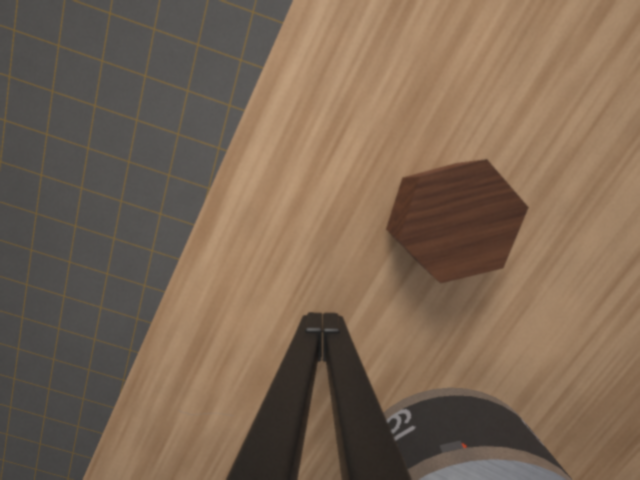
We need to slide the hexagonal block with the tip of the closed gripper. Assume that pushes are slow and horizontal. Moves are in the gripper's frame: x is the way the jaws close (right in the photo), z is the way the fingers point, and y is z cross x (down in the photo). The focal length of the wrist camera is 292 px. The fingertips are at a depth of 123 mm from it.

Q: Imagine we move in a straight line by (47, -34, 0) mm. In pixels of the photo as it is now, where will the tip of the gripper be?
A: (443, 250)

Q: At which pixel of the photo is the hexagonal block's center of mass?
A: (449, 219)

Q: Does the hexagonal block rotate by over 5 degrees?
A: Yes
